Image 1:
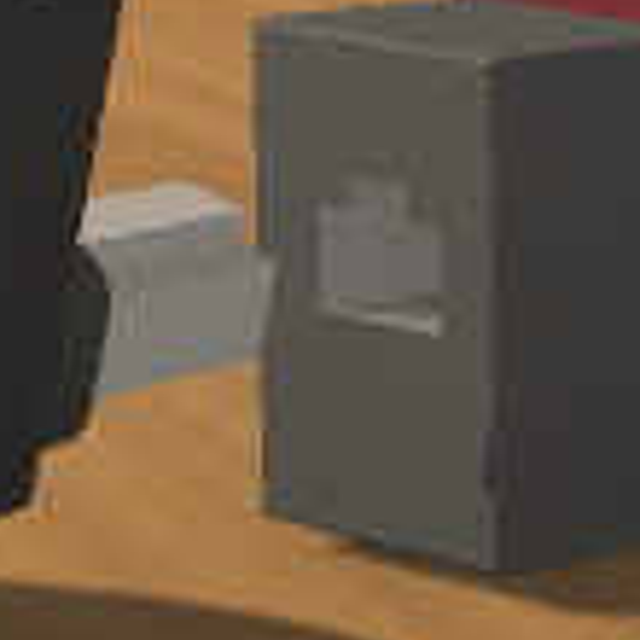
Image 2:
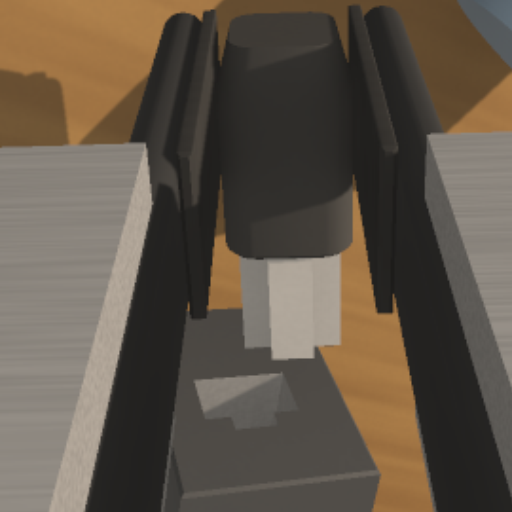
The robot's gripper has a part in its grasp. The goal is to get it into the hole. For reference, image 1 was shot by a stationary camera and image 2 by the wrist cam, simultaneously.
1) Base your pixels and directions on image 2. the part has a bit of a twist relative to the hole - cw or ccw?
cw
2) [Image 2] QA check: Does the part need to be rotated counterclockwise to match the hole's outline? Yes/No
Yes
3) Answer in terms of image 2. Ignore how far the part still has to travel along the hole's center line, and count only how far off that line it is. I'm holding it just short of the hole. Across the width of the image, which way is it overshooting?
To the right.
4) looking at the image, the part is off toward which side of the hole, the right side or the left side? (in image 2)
the right side
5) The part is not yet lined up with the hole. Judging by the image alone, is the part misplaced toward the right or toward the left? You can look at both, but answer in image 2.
Toward the right
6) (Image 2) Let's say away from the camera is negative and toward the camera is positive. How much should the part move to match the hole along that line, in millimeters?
+1.5 mm
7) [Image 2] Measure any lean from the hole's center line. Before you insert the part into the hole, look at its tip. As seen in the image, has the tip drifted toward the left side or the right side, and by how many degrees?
The right side, 9.1 degrees
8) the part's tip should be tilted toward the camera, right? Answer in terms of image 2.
yes
